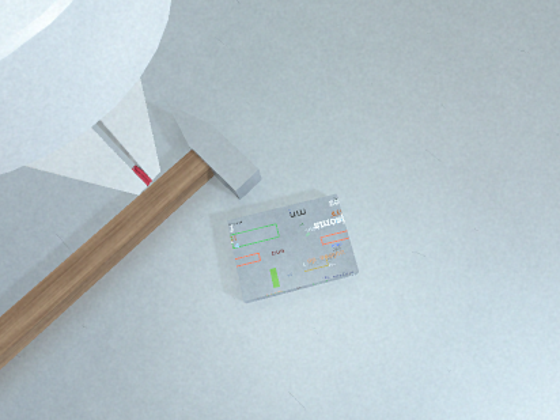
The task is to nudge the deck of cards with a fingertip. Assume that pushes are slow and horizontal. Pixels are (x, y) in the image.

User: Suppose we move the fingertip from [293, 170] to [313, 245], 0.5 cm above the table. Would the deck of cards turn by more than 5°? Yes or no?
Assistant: Yes
